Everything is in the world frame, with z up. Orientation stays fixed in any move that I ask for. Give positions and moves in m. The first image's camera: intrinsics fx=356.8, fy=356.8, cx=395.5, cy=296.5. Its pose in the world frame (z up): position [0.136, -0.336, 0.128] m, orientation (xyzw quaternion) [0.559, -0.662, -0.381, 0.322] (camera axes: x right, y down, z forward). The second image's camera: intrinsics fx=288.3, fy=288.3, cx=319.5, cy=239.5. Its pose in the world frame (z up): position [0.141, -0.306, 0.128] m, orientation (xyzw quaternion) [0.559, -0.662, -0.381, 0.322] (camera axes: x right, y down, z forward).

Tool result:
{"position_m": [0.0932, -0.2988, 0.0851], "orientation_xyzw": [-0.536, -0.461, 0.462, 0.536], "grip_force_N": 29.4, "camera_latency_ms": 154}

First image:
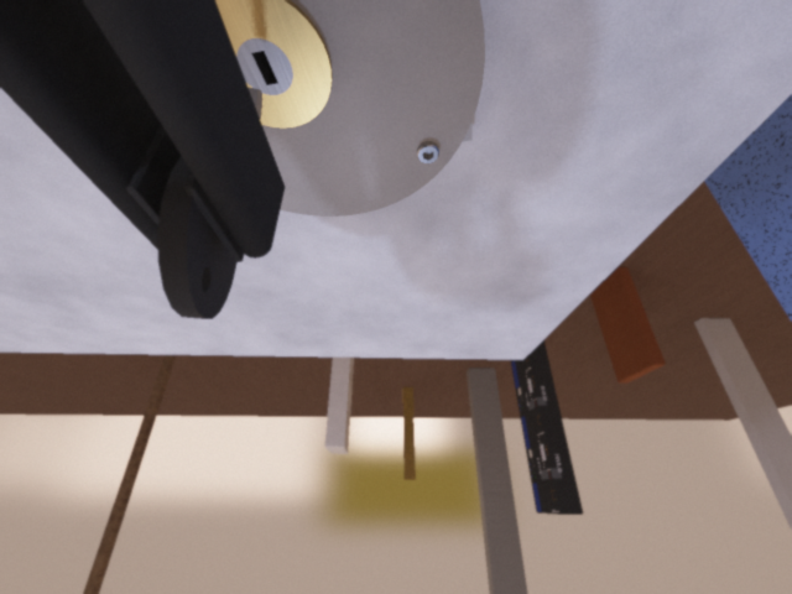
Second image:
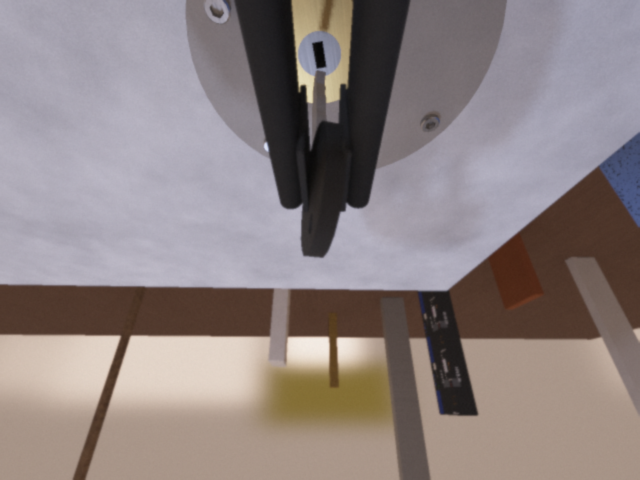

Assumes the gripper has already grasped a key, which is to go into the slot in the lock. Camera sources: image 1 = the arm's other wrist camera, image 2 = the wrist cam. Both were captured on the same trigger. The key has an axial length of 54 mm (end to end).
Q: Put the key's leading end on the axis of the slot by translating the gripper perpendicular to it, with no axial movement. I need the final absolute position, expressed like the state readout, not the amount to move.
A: [0.0932, -0.2989, 0.0851]
